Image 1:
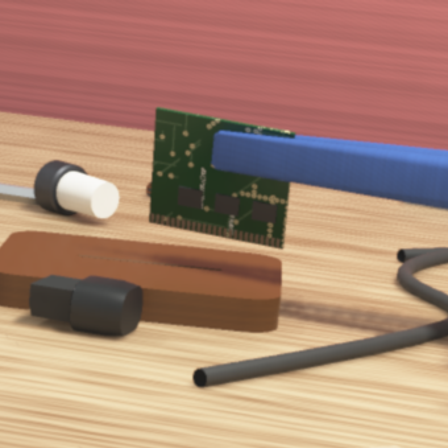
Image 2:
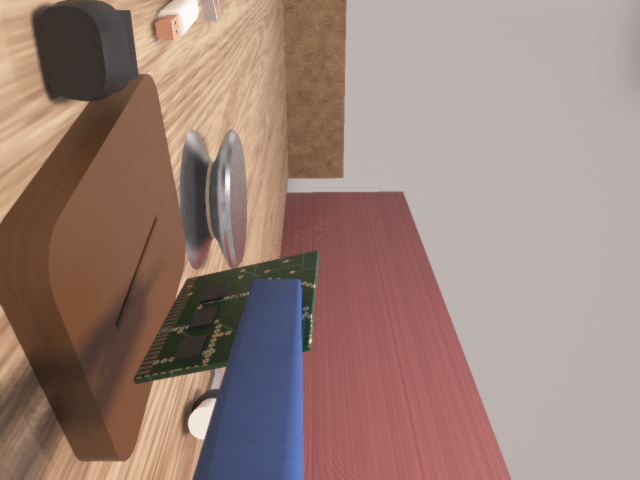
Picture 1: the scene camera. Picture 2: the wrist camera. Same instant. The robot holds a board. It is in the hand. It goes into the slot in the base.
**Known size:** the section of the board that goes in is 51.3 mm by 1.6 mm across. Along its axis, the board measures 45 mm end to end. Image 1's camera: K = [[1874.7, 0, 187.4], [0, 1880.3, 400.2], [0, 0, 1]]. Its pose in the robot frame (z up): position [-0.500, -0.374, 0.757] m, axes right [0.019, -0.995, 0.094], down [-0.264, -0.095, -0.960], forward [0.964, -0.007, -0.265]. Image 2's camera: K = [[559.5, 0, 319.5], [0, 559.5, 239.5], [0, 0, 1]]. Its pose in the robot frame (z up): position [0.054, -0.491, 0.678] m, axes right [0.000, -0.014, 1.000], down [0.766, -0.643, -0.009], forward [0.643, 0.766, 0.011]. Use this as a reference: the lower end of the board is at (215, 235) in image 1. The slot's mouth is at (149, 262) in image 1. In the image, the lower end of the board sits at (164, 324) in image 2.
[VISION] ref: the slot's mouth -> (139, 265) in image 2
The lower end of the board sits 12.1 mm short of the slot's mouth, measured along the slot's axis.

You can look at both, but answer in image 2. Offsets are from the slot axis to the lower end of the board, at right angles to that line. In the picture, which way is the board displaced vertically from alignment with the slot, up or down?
Down
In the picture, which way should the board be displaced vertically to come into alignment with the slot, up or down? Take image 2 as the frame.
Up
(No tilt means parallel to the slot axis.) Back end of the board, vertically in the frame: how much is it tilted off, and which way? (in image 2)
11°, up
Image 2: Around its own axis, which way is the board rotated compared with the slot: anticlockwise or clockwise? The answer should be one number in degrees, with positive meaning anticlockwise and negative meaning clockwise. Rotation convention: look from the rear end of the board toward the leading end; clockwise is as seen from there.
-14
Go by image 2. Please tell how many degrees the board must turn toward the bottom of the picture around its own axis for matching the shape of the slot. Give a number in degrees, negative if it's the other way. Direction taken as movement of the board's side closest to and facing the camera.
14
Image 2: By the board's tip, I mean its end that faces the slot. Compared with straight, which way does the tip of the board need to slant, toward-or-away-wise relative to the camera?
Toward the camera
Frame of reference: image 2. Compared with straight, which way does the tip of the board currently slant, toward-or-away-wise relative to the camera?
Away from the camera
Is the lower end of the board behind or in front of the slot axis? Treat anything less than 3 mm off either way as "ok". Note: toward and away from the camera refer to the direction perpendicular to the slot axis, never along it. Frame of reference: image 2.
In front
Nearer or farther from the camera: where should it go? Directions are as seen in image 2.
farther
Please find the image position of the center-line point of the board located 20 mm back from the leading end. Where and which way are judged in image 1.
(219, 184)
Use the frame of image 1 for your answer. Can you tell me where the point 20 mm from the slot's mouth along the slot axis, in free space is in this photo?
(154, 208)
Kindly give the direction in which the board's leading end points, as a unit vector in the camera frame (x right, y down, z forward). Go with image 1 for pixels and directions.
[-0.07, 0.86, 0.50]
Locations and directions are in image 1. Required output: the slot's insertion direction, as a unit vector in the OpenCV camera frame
[-0.09, 0.96, 0.26]
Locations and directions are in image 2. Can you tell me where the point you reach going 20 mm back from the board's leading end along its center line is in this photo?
(230, 310)
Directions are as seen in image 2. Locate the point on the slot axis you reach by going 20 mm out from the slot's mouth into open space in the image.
(202, 265)
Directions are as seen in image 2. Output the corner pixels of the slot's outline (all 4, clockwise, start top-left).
(156, 214), (157, 220), (118, 329), (116, 323)
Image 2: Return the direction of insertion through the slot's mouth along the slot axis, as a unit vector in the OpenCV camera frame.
[-1.00, 0.01, -0.01]
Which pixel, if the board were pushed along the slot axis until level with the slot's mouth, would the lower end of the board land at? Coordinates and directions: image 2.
(122, 324)
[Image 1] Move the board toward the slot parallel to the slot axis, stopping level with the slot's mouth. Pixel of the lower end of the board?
(212, 267)
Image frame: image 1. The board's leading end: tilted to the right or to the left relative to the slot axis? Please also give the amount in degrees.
1° right
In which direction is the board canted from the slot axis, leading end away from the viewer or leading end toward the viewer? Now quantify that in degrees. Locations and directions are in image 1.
15° away
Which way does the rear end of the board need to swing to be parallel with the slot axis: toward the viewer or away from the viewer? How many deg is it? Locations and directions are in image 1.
15° away
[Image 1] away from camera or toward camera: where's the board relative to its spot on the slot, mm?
away from camera, 1.5 mm
